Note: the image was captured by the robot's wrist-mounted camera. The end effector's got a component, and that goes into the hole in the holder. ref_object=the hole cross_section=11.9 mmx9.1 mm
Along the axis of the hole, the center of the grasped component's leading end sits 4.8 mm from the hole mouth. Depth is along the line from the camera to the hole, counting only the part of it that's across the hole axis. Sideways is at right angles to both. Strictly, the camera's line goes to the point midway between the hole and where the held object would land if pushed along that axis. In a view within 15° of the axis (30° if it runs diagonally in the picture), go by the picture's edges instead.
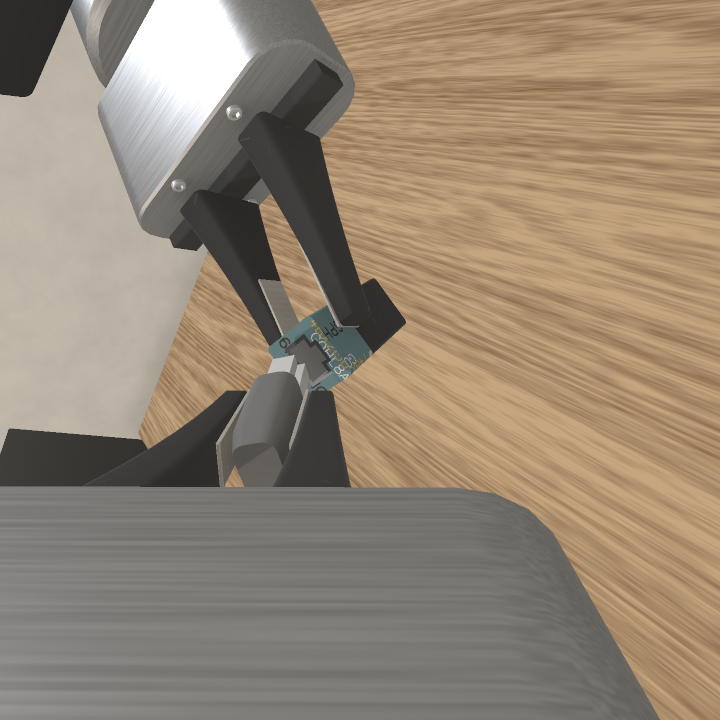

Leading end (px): (289, 373)
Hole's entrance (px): (308, 360)
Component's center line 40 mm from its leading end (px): (264, 460)
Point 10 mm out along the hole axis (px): (291, 373)
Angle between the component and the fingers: 10°
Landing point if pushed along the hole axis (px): (297, 367)
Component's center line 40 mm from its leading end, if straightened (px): (198, 441)
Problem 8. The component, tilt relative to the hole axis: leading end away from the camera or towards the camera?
Away
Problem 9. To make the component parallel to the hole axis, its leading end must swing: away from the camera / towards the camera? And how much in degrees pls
Towards, 15°
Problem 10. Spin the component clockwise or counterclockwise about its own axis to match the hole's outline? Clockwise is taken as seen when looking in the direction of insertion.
Counterclockwise
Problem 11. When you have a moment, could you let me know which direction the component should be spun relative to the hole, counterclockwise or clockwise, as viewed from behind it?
Counterclockwise
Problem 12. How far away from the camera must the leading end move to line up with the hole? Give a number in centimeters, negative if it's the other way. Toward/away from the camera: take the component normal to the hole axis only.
-0.49
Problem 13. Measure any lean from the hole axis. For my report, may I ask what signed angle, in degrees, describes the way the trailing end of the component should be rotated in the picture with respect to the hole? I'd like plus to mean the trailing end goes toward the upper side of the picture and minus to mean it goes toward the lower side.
+18°
